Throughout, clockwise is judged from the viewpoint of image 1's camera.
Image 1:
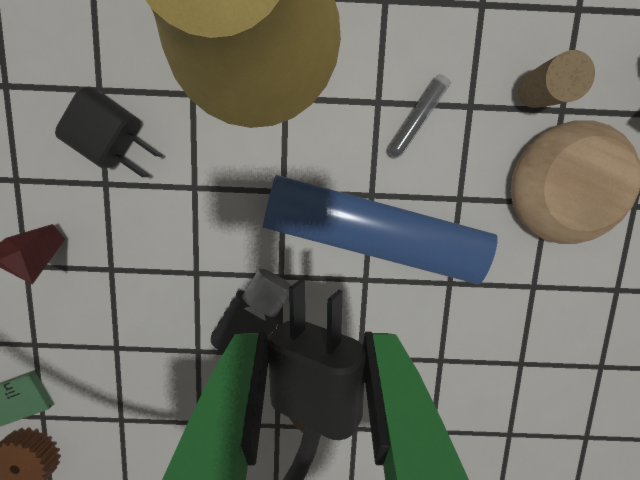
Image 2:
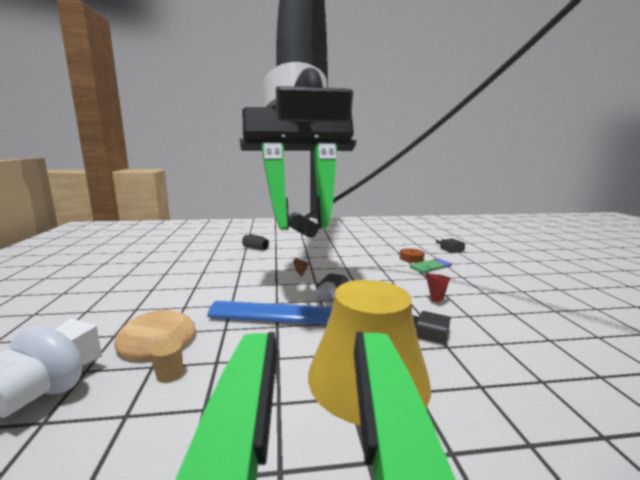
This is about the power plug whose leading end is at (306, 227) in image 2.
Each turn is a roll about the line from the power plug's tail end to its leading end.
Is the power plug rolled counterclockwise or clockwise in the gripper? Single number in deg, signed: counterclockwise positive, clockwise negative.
-31.0
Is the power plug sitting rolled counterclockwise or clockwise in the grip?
Clockwise
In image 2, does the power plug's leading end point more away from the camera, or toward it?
Toward
